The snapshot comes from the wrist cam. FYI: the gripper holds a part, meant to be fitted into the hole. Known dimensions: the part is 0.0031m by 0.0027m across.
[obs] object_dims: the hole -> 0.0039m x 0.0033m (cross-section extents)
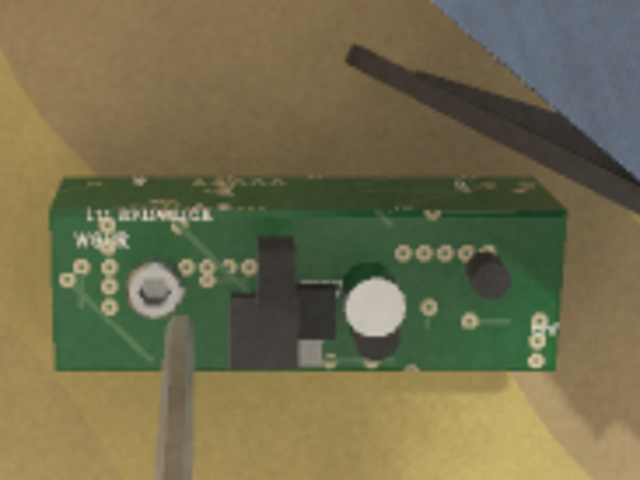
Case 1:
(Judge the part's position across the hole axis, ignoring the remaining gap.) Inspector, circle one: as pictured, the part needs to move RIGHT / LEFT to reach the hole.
Left

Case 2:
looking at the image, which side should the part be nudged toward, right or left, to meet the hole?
left

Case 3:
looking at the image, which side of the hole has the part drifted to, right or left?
right
